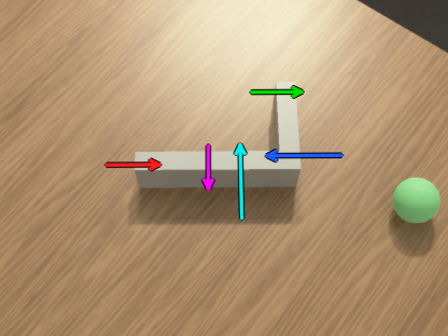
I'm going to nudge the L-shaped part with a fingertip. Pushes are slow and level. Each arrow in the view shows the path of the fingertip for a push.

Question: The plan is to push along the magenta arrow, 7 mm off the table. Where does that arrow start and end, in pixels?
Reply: From (208, 145) to (208, 188)

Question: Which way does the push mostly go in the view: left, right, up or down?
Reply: down

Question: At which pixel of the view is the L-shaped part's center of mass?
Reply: (240, 154)

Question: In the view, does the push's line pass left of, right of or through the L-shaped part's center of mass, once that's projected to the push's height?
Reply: Left of it

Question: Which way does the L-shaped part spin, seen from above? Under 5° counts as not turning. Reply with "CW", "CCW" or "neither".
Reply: CCW
